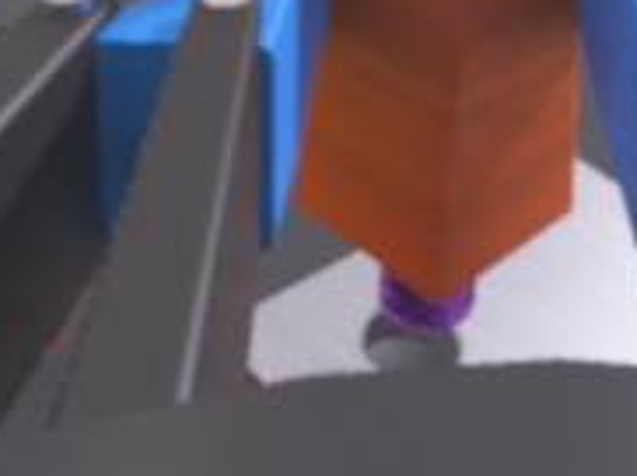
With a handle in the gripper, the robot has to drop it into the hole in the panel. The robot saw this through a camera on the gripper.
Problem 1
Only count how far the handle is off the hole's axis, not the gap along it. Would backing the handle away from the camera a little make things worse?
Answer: No
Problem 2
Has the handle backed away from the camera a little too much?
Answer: No
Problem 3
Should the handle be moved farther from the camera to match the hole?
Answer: Yes
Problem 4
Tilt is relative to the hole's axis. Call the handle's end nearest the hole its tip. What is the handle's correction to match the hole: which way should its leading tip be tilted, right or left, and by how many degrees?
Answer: Left, 5.9 degrees
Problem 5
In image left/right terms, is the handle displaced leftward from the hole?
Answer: No
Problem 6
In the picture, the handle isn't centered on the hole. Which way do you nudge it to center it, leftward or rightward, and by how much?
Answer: Leftward, 1 mm
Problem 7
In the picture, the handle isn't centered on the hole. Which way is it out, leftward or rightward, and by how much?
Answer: Rightward, 1 mm
